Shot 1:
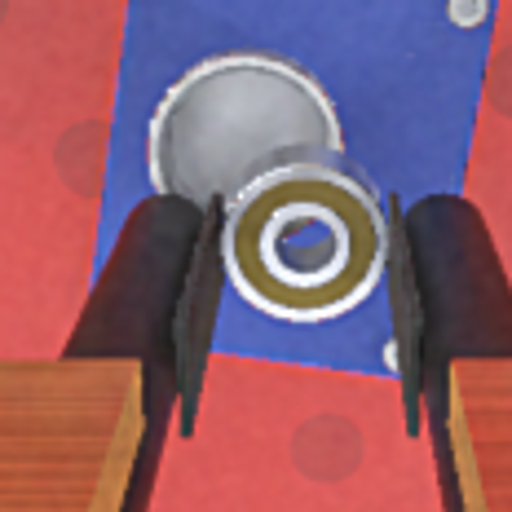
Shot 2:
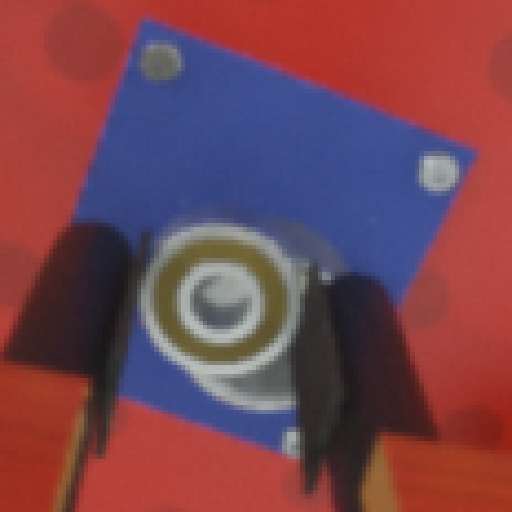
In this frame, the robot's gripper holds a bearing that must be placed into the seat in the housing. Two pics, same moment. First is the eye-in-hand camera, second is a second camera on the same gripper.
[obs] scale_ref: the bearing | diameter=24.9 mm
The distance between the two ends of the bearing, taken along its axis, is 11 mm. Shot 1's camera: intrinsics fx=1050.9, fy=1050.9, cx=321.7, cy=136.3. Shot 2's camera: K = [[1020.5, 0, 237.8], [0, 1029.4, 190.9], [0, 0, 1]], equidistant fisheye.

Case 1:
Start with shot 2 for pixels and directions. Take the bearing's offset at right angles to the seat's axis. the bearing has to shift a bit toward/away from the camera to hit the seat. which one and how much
away, 11.2 mm
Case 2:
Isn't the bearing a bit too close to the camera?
Yes
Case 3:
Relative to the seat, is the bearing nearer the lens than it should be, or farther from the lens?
Nearer
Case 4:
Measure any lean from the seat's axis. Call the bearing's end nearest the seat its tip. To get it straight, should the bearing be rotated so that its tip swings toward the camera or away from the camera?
Toward the camera
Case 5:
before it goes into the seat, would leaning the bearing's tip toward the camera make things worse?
no
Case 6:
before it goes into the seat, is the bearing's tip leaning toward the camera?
no
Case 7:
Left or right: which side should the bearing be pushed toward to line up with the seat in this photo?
right
